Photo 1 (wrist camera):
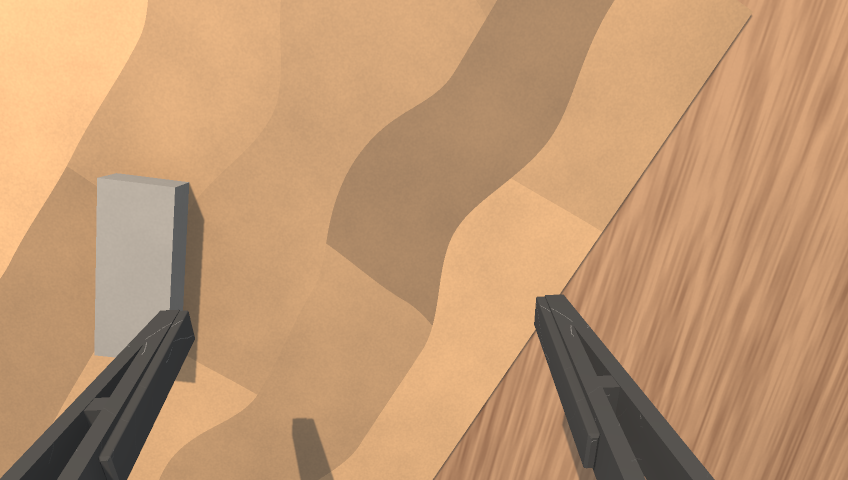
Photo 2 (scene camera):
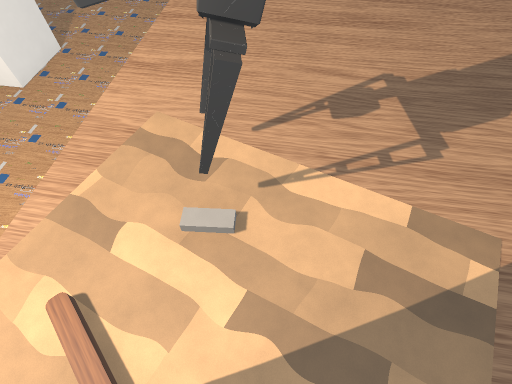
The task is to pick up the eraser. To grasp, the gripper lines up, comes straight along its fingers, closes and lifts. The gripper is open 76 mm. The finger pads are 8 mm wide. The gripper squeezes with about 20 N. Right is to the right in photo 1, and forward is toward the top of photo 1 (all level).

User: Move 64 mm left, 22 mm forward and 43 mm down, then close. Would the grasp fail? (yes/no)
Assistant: no

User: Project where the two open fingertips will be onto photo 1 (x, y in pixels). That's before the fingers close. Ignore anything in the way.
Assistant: (5, 196) and (279, 186)

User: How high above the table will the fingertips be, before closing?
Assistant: 6 mm

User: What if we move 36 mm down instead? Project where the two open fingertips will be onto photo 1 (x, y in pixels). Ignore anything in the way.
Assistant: (236, 278) and (507, 267)

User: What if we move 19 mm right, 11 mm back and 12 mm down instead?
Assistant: (289, 347) and (596, 334)
